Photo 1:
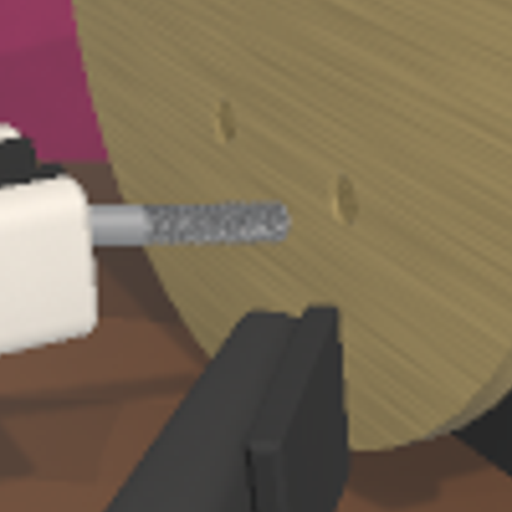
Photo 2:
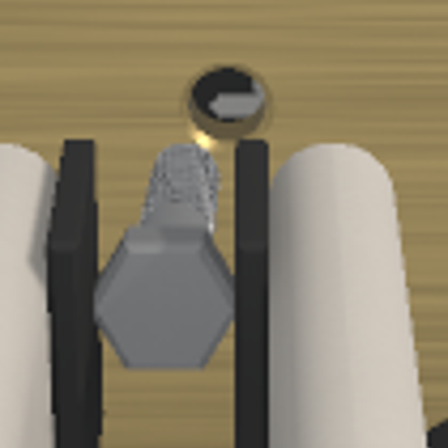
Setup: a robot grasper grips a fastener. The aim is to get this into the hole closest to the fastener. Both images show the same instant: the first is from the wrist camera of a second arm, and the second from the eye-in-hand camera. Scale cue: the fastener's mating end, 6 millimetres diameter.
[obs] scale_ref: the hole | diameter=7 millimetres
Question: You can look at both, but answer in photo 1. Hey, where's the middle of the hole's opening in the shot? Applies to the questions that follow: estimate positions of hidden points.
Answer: [343, 200]
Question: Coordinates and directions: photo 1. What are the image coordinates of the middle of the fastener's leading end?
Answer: [280, 222]
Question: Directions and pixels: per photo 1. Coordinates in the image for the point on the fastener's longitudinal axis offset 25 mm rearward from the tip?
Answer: [127, 224]
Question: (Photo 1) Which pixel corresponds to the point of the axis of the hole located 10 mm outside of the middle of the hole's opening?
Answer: [284, 209]
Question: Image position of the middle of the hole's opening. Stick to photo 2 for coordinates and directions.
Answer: [227, 107]
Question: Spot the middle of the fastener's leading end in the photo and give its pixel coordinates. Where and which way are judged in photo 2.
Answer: [185, 175]
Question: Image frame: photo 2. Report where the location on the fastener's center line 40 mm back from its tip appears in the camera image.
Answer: [166, 292]
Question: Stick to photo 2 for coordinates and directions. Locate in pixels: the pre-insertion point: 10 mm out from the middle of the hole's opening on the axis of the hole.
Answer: [225, 143]
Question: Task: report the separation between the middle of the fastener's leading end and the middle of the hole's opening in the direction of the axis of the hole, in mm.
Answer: 8.7 mm
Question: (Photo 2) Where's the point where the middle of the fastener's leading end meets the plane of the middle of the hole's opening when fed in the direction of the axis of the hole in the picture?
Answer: [188, 143]
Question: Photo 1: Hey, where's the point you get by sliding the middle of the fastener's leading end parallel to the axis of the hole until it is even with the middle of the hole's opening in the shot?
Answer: [331, 214]
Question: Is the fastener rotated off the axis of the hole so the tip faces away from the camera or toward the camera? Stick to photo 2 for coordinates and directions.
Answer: away
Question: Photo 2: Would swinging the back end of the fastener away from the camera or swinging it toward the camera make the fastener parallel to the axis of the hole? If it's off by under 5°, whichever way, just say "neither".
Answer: away
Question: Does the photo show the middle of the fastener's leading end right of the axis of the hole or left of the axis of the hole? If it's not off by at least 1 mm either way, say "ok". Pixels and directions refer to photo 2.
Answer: left
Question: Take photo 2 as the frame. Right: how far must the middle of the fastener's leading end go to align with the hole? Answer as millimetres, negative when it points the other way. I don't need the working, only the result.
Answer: 3.3
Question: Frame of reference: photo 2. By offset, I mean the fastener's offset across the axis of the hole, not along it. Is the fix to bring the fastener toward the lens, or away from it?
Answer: Toward the lens, 3.6 mm.
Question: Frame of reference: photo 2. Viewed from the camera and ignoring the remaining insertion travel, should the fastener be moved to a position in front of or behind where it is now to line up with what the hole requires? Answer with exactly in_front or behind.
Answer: in_front
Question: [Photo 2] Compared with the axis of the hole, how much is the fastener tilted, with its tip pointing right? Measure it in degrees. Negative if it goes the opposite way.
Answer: 1
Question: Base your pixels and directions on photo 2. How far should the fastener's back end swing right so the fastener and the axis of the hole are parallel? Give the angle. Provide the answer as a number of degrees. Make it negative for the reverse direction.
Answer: 1
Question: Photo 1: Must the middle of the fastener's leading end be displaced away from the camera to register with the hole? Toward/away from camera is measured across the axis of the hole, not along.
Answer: no
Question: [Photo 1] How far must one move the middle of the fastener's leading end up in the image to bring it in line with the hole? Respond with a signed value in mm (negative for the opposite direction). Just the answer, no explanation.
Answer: 1.7
